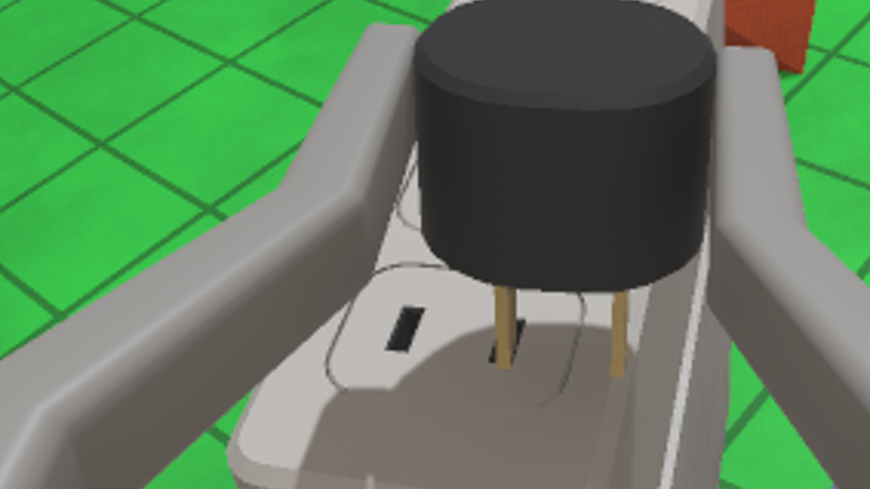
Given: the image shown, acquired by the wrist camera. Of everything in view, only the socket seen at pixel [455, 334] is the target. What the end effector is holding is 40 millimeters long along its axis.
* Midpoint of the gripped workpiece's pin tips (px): (562, 358)
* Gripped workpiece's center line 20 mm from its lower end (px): (563, 208)
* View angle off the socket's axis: 46°
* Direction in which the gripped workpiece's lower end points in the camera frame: [-0.05, 0.91, 0.42]
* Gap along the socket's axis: 2.9 mm
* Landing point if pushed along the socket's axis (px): (564, 375)
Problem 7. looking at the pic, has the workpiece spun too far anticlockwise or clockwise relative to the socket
anticlockwise
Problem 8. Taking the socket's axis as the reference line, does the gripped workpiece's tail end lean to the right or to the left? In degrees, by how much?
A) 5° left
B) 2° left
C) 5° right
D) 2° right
C
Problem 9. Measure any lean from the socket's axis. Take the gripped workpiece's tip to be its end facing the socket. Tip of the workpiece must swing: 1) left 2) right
2
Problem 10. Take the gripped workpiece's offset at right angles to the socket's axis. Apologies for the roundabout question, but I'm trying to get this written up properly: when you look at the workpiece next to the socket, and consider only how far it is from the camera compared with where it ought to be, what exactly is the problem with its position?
It's too close to the camera
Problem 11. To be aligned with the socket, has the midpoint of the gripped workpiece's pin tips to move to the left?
Yes
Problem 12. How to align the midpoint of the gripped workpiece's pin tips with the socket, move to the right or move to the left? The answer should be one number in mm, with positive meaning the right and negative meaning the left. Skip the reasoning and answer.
-11.9
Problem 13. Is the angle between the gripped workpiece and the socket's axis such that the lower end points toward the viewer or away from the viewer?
Toward
